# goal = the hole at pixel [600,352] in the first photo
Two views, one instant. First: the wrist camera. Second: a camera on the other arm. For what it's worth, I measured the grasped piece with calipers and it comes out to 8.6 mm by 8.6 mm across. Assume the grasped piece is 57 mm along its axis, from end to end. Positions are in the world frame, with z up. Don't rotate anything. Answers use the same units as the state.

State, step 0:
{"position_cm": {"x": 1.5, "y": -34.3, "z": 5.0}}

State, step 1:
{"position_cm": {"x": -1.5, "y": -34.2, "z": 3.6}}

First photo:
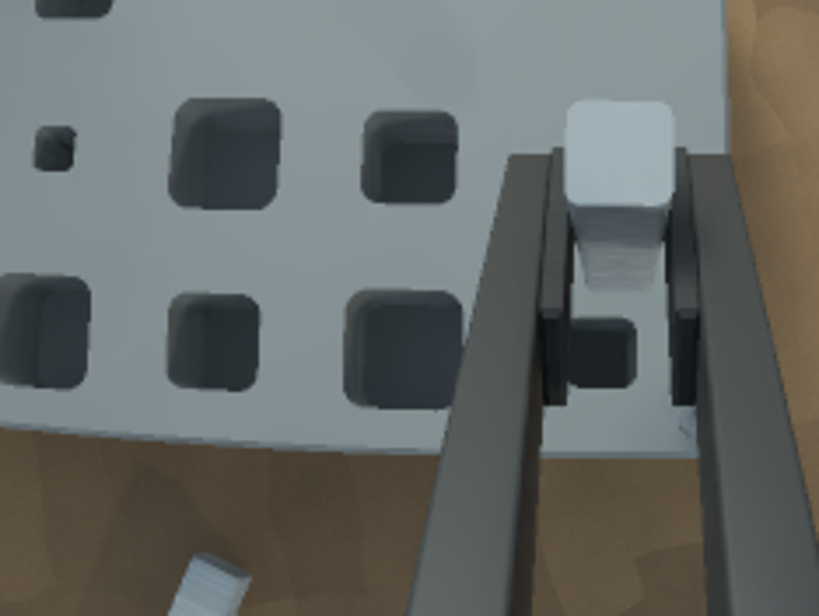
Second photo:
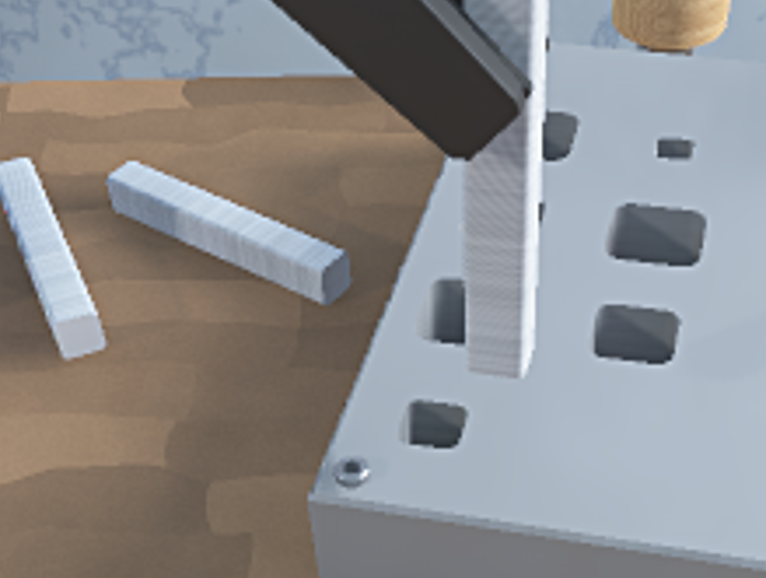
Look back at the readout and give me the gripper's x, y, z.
{"x": -1.5, "y": -34.2, "z": 3.6}

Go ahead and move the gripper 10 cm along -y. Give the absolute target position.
{"x": -1.5, "y": -44.2, "z": 3.6}
